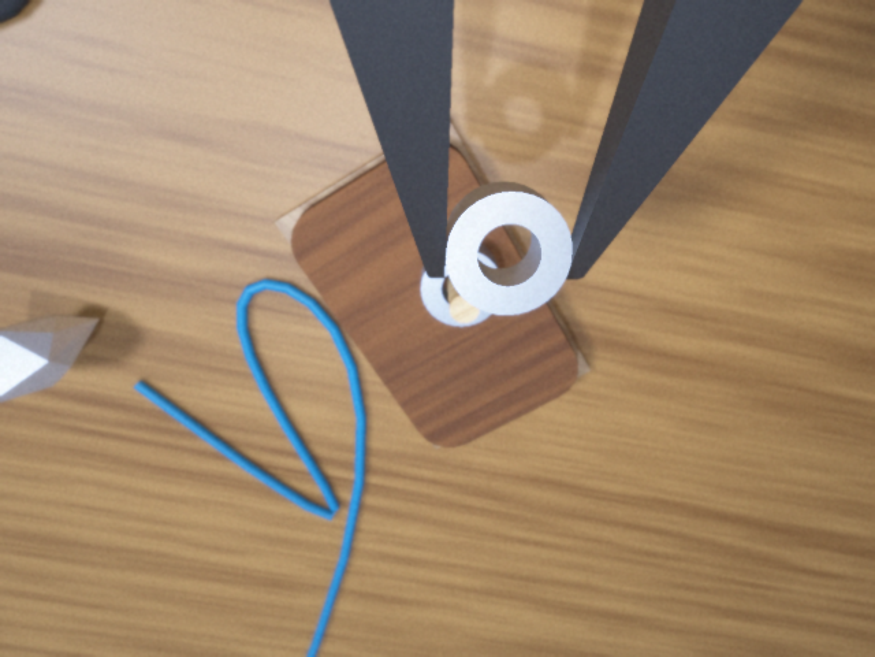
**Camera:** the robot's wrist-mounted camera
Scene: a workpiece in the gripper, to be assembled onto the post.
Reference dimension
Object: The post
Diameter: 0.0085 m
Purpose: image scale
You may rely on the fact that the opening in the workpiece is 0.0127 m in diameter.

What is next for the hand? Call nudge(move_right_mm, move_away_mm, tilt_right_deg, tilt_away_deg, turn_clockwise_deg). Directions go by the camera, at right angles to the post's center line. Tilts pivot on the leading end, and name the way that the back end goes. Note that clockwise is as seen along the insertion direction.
nudge(-12.2, 28.7, -2, 2, 0)
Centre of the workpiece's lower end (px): [501, 239]
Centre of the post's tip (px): [464, 309]
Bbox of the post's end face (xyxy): [449, 295, 479, 323]
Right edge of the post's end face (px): [479, 306]
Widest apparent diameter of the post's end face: 30 px
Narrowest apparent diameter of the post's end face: 28 px
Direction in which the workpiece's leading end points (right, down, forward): [-0.03, -0.37, 0.93]
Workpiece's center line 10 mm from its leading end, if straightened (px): [506, 254]
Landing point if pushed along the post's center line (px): [487, 201]
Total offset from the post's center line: 31.2 mm
